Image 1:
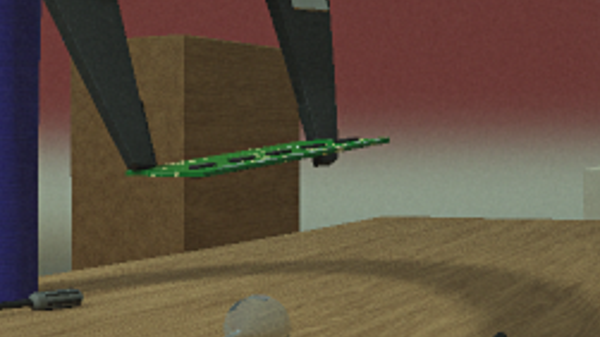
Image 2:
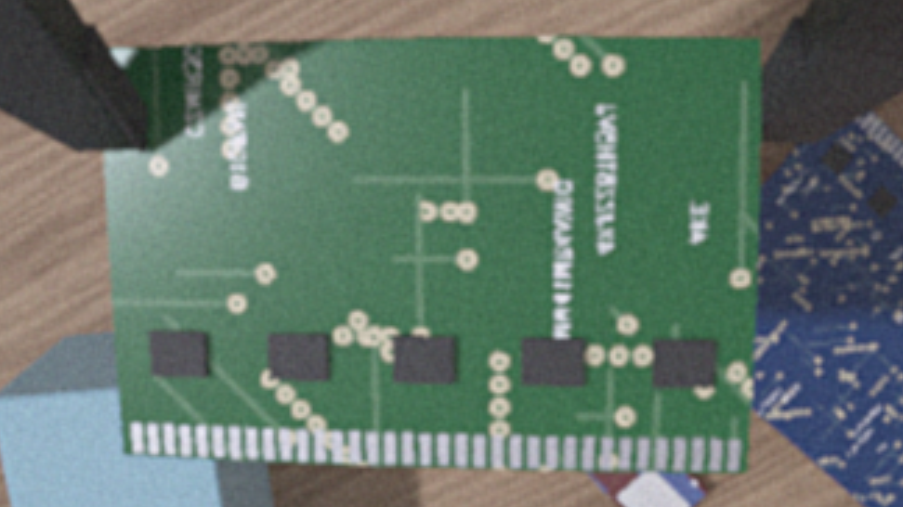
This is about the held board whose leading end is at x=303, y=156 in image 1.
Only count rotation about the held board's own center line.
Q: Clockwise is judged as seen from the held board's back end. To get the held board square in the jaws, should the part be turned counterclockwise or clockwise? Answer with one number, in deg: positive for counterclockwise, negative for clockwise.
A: 7

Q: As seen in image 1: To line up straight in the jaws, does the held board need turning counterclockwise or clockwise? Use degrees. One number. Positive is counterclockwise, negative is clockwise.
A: -7

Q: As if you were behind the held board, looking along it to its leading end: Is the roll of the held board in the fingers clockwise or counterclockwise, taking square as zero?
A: Clockwise

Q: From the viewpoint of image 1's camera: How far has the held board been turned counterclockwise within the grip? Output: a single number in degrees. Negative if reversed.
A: 7
